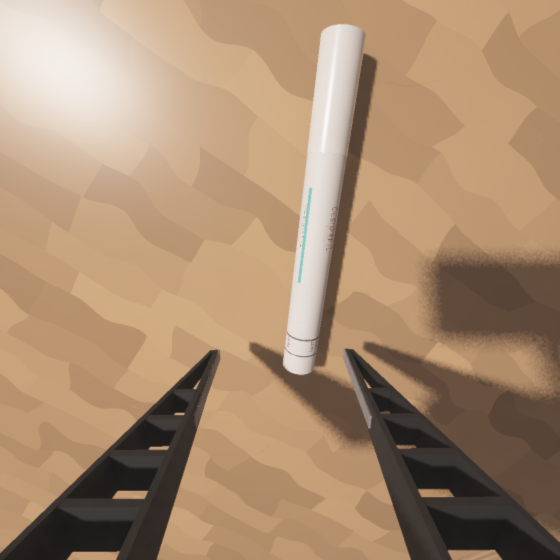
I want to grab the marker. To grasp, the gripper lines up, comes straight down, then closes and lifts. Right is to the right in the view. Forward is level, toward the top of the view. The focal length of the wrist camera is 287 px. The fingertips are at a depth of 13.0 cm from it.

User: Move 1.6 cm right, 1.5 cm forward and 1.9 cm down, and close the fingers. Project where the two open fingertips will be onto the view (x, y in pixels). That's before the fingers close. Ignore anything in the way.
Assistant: (256, 307) and (368, 306)

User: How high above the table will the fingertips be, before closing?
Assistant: 0.3 cm

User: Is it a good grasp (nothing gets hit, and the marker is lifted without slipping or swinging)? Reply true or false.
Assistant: true

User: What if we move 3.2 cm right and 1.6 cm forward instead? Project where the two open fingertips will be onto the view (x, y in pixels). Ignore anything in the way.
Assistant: (291, 322) and (419, 321)

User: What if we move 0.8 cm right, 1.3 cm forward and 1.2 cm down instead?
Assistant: (239, 316) and (356, 315)

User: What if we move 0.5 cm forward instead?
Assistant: (219, 343) and (344, 343)

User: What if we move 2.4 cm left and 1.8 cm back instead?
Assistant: (173, 387) and (291, 386)
